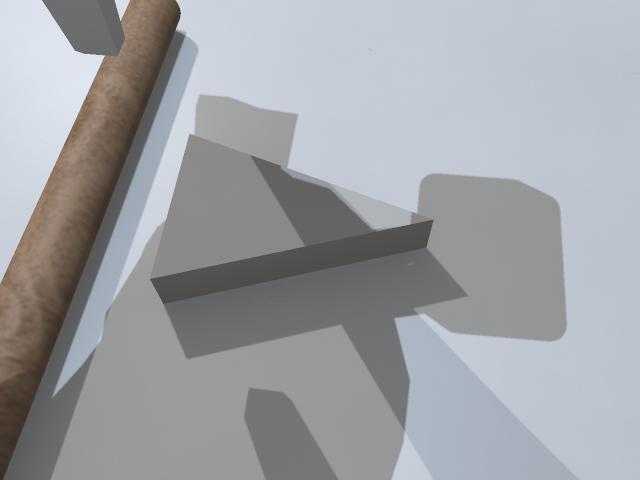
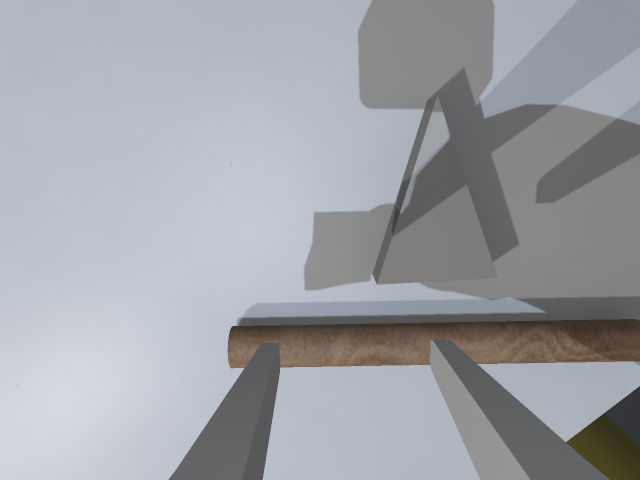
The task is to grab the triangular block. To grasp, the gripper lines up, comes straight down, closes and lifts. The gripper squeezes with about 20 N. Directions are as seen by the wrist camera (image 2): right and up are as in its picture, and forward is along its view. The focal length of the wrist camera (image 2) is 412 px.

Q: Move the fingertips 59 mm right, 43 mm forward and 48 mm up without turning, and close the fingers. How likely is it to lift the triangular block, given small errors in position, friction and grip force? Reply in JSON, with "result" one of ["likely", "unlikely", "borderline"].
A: {"result": "unlikely"}

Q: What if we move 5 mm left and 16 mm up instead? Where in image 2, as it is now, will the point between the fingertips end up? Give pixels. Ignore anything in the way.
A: (339, 308)

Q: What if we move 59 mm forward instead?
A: (344, 319)

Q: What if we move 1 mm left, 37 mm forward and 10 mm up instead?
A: (346, 307)

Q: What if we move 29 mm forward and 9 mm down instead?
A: (348, 356)

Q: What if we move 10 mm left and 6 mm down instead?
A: (325, 372)
